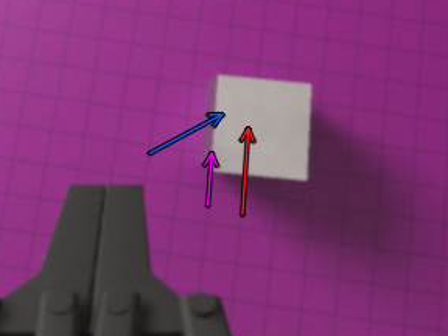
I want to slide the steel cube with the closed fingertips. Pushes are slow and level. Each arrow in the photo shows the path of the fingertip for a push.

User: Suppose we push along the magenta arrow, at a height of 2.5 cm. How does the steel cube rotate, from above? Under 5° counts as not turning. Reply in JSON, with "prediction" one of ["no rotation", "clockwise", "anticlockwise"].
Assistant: {"prediction": "clockwise"}

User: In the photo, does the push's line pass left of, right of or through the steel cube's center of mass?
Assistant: Left of it

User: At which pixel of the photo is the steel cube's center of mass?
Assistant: [252, 126]

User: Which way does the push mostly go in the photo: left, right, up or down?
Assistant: up

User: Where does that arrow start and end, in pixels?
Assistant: From [207, 206] to [211, 153]
